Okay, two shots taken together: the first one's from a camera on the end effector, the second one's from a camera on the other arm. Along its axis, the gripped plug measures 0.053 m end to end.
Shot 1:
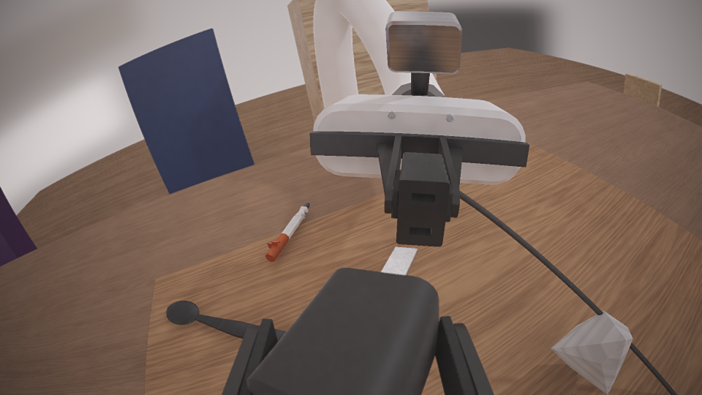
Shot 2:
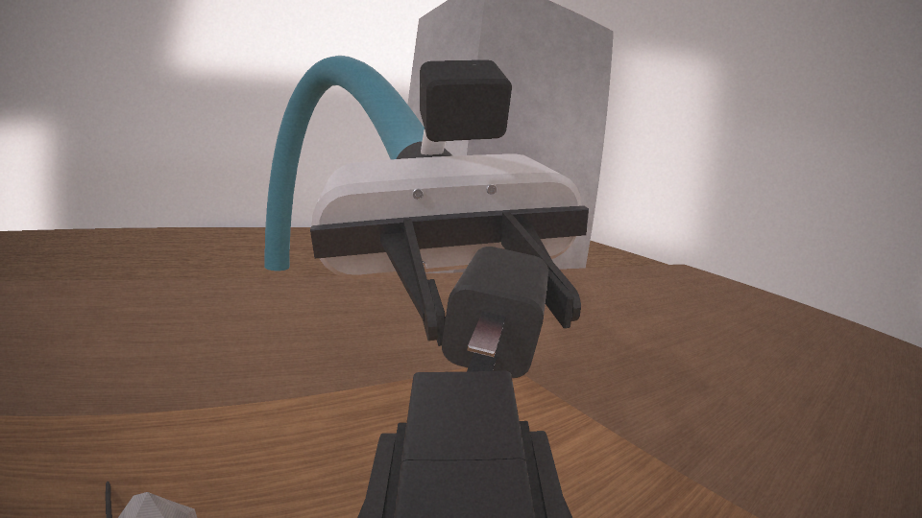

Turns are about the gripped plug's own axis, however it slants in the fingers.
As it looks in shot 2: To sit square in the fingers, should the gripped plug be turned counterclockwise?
yes
